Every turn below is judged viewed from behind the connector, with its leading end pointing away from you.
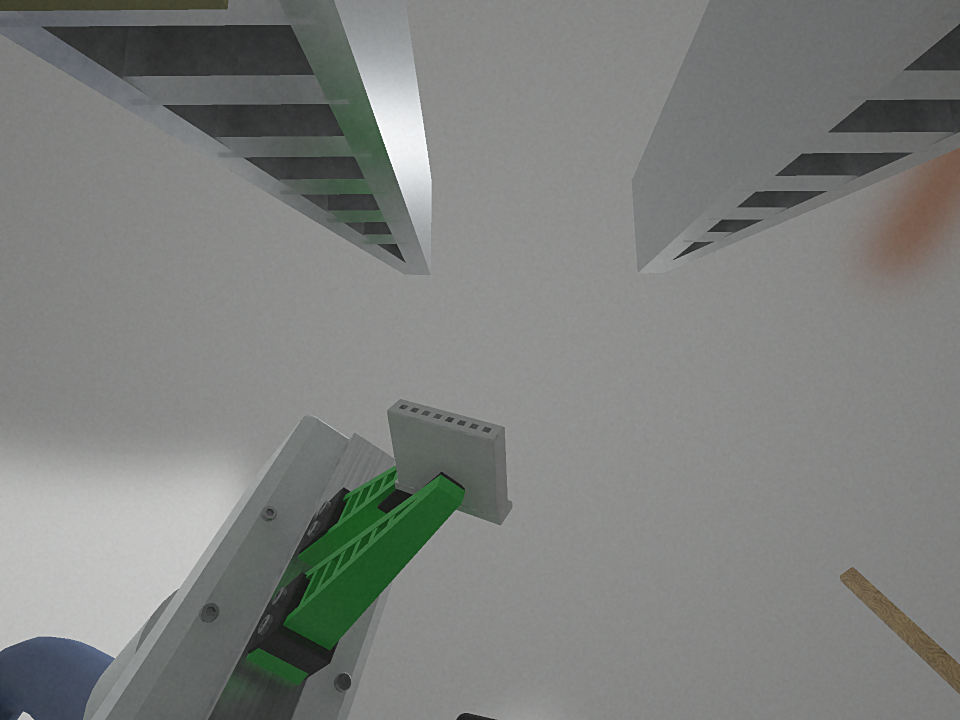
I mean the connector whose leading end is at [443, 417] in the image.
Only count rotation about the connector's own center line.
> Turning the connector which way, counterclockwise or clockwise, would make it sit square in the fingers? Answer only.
clockwise
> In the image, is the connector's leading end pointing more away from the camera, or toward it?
toward
